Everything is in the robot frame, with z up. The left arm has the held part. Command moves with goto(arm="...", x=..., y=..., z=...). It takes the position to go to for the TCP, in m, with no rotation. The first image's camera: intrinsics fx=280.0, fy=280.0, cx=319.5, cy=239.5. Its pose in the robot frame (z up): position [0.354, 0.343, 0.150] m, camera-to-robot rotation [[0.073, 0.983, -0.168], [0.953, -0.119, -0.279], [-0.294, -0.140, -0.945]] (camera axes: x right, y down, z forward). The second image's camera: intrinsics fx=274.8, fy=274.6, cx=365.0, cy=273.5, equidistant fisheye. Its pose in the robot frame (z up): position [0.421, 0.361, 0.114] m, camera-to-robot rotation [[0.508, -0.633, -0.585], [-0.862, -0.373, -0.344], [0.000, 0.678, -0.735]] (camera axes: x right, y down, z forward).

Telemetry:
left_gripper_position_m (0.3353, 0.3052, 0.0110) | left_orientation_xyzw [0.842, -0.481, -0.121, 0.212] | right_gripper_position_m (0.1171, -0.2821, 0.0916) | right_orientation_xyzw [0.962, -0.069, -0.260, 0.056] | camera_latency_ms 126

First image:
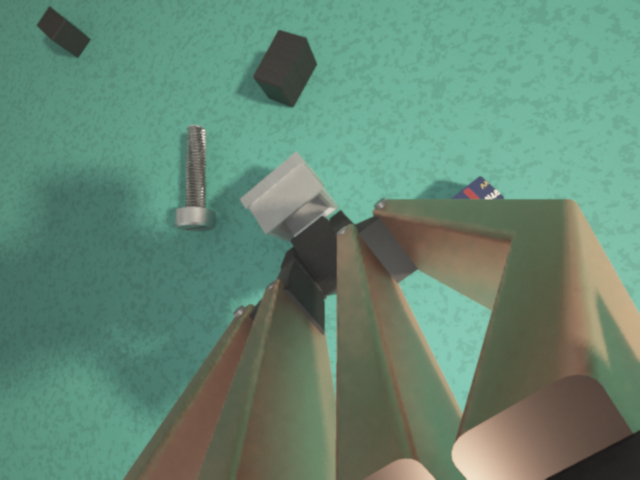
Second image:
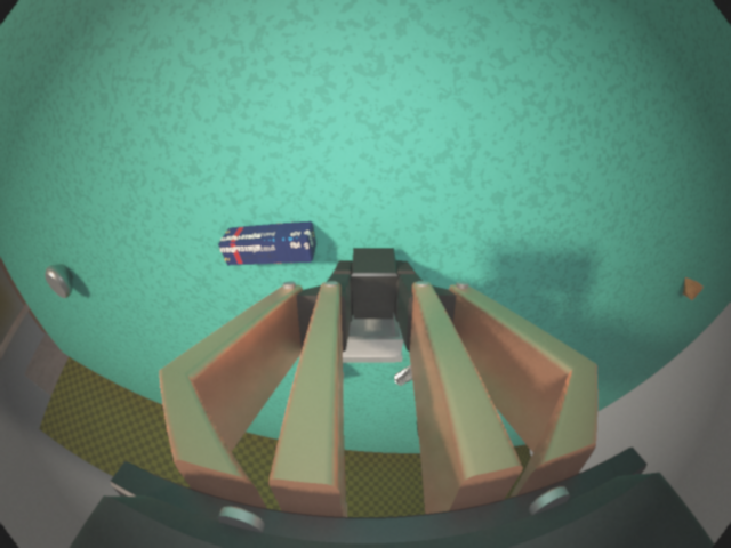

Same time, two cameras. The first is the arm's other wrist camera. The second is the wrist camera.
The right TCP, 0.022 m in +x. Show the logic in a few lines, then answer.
Now at (0.1171, -0.2821, 0.0916)
Move by (0.0220, 0.0000, 0.0000)
x: 0.1171 + 0.0220 = 0.1391
y: -0.2821 + 0.0000 = -0.2821
z: 0.0916 + 0.0000 = 0.0916
Answer: goto(arm="right", x=0.1391, y=-0.2821, z=0.0916)
